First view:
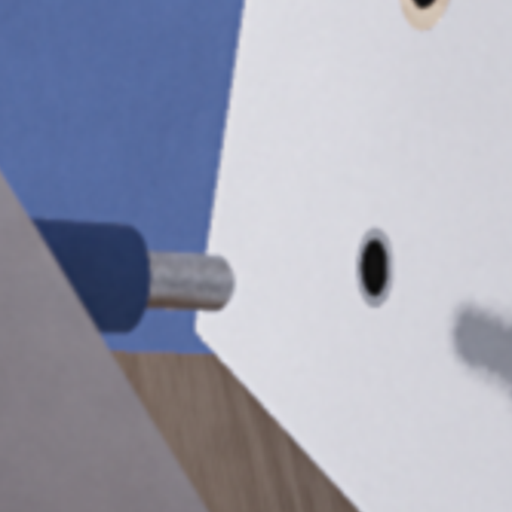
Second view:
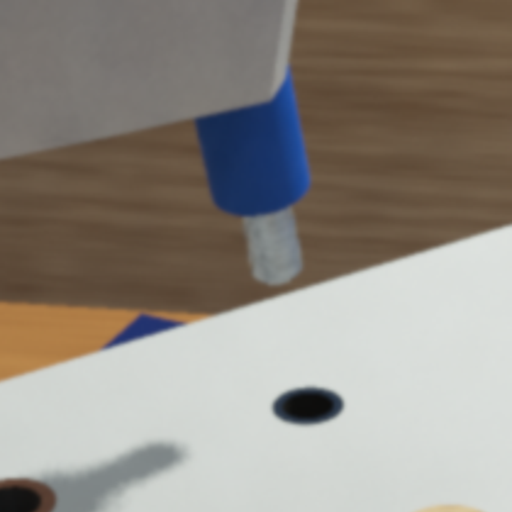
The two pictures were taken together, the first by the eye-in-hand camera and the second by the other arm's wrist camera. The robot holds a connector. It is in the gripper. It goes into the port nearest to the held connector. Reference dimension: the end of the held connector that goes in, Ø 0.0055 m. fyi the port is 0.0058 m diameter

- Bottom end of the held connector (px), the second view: (278,273)
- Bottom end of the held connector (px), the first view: (224,283)
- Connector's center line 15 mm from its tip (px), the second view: (253,154)
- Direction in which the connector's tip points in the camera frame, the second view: [0.13, 0.70, 0.70]
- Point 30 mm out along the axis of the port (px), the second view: (293,154)
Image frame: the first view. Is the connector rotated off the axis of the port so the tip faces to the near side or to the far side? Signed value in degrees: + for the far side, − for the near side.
10
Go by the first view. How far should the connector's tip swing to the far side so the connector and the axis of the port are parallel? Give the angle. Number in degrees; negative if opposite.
-10
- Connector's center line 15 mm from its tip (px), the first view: (85,276)
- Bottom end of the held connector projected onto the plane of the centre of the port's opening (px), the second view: (286,404)
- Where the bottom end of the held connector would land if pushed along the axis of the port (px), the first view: (380,289)
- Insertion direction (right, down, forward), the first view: [0.98, 0.06, 0.21]
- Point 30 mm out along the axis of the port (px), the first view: (82,255)
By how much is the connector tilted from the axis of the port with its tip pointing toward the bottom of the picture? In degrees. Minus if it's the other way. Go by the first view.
1
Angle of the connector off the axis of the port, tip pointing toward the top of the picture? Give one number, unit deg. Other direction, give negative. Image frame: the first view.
-1
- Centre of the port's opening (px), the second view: (308,406)
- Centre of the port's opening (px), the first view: (374,267)
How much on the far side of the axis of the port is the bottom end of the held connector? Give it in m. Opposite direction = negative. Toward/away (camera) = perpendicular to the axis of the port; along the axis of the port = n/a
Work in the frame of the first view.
-0.0011
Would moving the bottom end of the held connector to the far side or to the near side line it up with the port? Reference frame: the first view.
Far side
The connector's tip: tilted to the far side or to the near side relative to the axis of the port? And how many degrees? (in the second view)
Far side, 8 degrees
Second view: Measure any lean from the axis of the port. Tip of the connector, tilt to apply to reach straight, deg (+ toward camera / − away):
8°
